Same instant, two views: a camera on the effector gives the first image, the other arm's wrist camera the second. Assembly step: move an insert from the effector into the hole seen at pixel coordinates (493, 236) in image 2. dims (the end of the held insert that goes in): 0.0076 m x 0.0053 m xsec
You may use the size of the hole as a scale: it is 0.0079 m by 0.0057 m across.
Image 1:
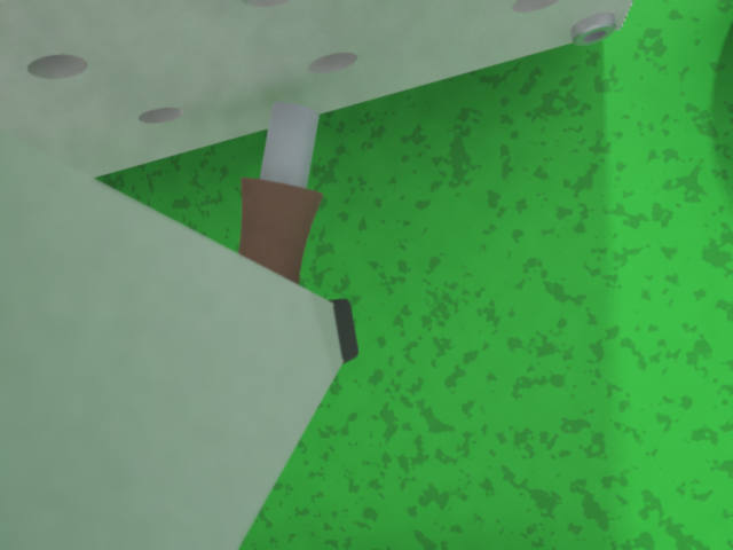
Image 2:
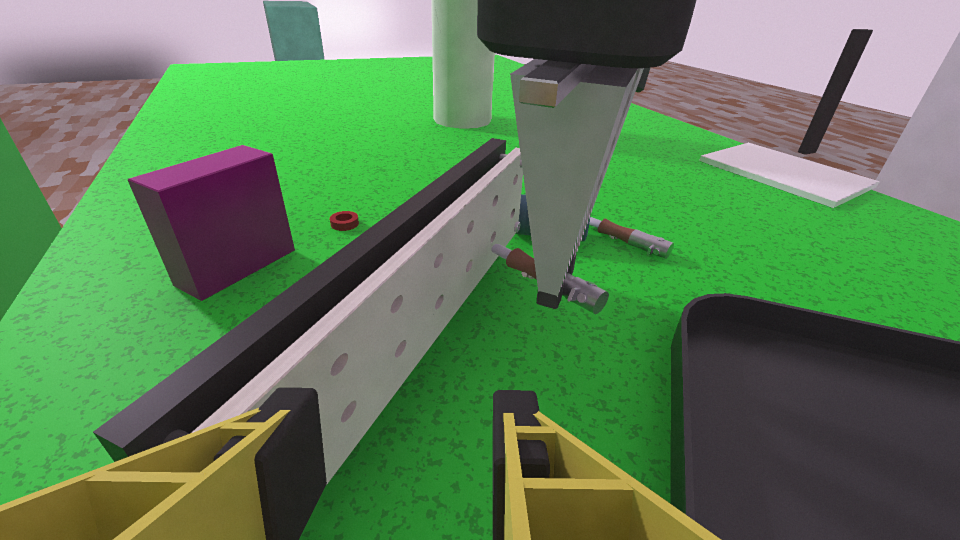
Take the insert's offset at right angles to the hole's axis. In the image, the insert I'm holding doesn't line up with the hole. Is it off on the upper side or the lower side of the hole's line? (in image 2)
lower
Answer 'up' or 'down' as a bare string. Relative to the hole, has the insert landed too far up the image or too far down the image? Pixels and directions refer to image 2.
down
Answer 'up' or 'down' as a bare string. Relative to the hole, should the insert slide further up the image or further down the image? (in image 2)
up
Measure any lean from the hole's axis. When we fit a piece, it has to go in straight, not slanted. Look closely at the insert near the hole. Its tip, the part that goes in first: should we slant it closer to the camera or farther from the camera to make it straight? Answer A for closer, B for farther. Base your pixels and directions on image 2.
A
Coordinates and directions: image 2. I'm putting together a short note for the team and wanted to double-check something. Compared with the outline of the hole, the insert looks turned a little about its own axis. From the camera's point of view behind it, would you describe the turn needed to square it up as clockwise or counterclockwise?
Counterclockwise
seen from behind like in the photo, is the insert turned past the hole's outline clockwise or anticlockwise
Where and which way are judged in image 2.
clockwise
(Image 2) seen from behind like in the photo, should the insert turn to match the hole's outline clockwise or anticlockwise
anticlockwise
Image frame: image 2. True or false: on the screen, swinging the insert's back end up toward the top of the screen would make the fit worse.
False
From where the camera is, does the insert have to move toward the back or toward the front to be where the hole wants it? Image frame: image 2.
back
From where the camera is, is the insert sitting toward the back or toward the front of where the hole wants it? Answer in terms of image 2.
front
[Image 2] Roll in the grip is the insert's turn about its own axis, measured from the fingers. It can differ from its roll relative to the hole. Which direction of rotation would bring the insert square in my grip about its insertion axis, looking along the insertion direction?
Counterclockwise
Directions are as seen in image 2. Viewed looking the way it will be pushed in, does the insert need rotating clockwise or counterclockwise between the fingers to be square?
counterclockwise
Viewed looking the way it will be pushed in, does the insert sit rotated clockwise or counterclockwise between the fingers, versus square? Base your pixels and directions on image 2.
clockwise
